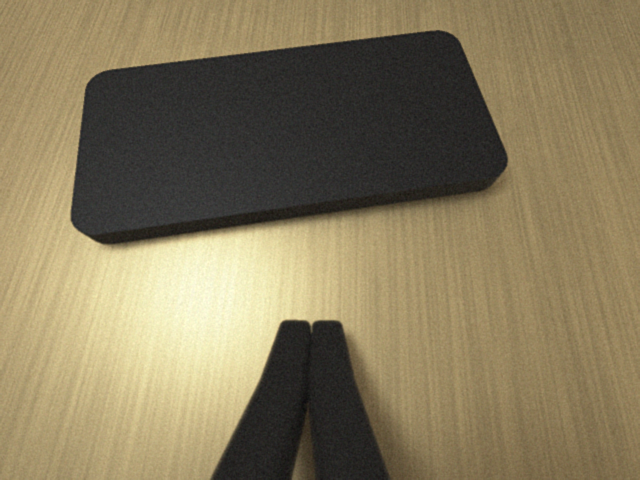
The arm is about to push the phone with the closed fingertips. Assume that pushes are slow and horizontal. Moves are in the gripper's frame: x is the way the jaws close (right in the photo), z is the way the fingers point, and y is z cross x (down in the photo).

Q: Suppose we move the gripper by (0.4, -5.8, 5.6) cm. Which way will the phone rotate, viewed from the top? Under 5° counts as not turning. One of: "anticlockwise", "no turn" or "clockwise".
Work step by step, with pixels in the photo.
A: The push goes from (311, 338) to (328, 104).
In the photo, it goes mostly up.
The center of mass is at (286, 127).
The push's line passes right of the center of mass.
Pushing up, right of the center of mass, turns it counterclockwise.
Answer: anticlockwise
